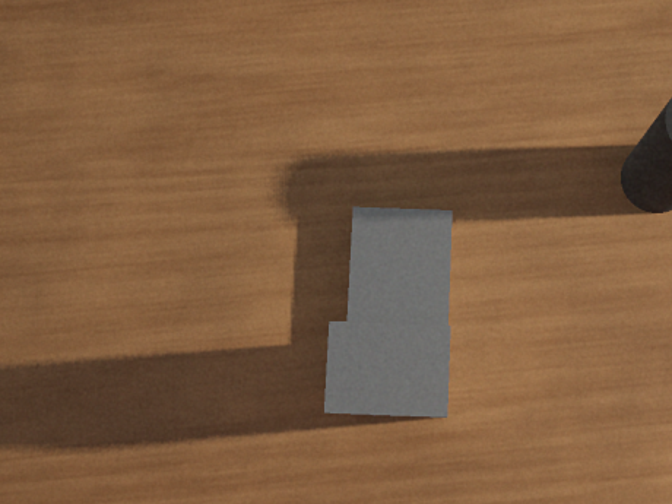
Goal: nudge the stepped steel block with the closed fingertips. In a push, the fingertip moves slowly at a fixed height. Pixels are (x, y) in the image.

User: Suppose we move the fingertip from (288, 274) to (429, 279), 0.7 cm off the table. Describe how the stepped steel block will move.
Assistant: It slides, and turns clockwise by about 40° (seen from above).
